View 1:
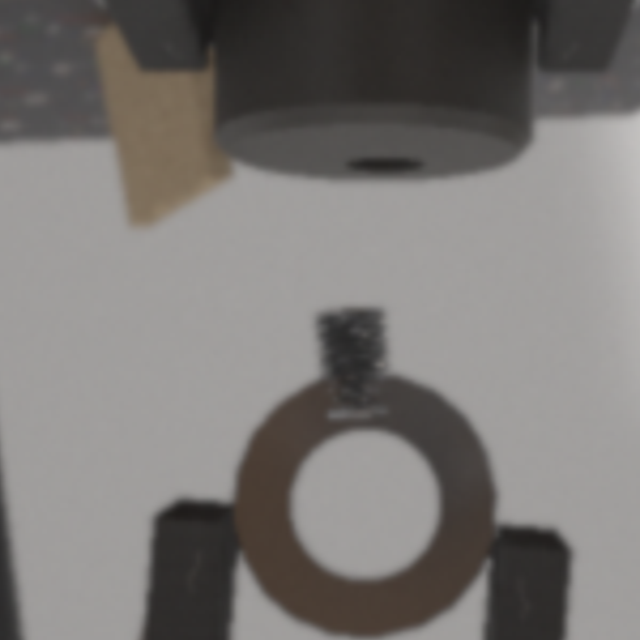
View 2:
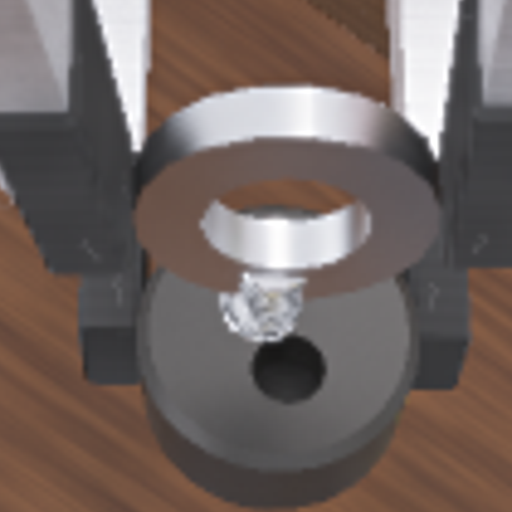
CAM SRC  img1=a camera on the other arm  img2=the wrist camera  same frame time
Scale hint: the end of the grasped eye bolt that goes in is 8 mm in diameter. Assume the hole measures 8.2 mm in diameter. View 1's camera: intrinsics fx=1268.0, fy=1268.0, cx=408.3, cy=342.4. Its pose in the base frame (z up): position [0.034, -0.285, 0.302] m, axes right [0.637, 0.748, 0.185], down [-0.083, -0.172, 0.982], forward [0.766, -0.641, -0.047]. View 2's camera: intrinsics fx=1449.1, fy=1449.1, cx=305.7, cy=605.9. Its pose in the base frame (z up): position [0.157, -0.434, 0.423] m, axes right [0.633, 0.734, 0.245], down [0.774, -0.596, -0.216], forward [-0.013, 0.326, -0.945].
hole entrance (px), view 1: (385, 165)
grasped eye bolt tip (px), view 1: (349, 312)
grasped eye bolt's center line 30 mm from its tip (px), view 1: (375, 608)
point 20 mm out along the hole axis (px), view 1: (385, 358)
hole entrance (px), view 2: (288, 368)
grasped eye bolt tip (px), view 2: (260, 307)
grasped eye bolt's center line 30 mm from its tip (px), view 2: (304, 131)
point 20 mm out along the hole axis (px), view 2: (299, 289)
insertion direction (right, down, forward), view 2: [-0.06, 0.22, 0.97]
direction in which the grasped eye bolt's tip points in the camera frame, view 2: [-0.15, 0.28, 0.95]
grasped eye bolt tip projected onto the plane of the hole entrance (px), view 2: (255, 366)
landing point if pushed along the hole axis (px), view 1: (350, 164)
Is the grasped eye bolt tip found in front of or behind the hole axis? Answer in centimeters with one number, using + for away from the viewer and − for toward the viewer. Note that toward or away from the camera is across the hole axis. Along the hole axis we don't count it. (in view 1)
-0.01
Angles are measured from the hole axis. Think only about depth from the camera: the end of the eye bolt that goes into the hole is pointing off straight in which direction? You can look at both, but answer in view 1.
Away from the camera
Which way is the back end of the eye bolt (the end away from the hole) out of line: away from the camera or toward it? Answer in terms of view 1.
Toward it
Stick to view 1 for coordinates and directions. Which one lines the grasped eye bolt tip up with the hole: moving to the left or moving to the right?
right
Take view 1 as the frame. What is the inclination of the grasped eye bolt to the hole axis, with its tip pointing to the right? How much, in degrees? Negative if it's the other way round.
-5
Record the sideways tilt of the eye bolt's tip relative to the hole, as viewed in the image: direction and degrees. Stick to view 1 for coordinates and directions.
Left, 5°
